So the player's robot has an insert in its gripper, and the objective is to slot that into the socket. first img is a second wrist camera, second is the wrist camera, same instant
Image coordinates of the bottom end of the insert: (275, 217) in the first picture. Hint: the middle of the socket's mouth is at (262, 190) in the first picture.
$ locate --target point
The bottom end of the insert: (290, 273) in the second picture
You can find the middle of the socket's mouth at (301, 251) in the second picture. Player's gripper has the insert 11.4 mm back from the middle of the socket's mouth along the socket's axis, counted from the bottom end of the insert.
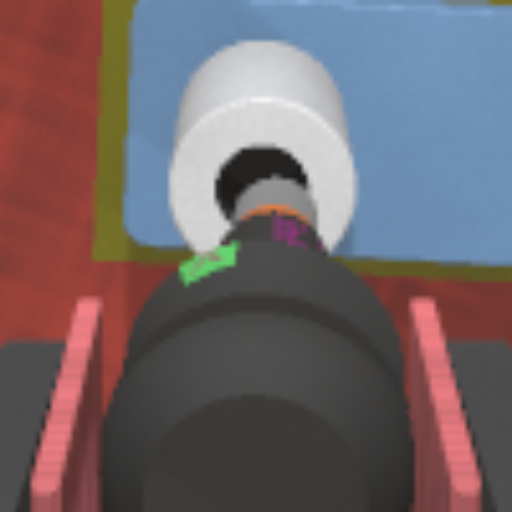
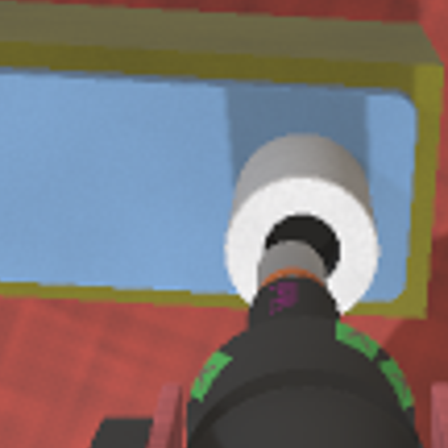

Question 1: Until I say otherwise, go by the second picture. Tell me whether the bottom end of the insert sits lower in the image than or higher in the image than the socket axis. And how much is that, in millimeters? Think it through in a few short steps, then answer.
Tip at (290, 273), socket at (301, 251)
Gap along the axis ≈ 11.4 mm
Pushed straight in, it lands at (291, 252)
Its miss has a component of 1.0 px down in the image
Scale that way ≈ 6.64 px/mm
Offset = 1.0 / 6.64 = 0.2 mm
So: Lower, 0.2 mm
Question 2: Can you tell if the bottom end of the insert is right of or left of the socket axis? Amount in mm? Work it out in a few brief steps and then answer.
Tip at (290, 273), socket at (301, 251)
Gap along the axis ≈ 11.4 mm
Pushed straight in, it lands at (291, 252)
Its miss has a component of 10.3 px left
Scale that way ≈ 6.85 px/mm
Offset = 10.3 / 6.85 = 1.5 mm
So: Left, 1.5 mm
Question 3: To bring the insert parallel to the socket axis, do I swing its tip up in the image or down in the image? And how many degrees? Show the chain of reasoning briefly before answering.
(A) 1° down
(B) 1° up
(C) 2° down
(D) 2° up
Tip at (290, 273)
50 mm back along its center line: (299, 411)
If it were straight, that would be at (286, 395)
The difference has a component of 15.8 px down in the image
At about 8.7 px/mm, that's 15.8 / 8.7 = 1.8 mm
Its rear end leans asin(1.8 / 50) = 2° that way, so its tip points up in the image
So: C
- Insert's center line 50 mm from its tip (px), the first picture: (265, 363)
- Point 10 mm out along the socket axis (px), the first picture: (262, 215)
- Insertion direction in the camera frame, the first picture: [0.00, -0.21, 0.98]
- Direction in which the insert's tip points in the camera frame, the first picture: [0.03, -0.18, 0.98]
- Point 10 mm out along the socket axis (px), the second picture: (301, 269)
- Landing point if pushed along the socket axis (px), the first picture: (274, 189)
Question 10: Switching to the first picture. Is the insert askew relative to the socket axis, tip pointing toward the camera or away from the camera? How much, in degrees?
Away, 2°
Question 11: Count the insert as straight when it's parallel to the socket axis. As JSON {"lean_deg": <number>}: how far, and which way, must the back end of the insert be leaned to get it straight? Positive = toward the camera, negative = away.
{"lean_deg": -2}
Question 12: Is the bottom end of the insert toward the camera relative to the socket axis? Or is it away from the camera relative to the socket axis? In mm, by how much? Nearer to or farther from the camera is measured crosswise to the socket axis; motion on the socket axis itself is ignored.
Toward, 0.1 mm
